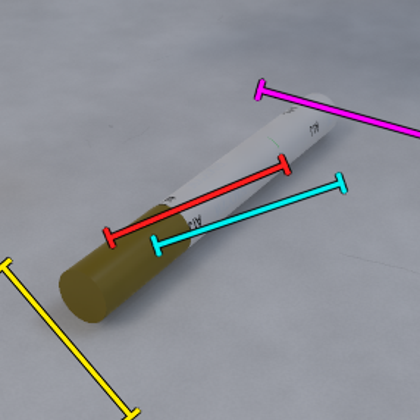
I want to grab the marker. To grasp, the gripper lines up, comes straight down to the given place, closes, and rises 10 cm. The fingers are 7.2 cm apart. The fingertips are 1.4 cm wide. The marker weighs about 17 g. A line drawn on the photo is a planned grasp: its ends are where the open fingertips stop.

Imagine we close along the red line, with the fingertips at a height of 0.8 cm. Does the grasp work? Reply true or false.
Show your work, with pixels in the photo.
Open fingertips: [109, 238] and [284, 164]
Way in: a finger hits the marker at [281, 140].
Answer: false
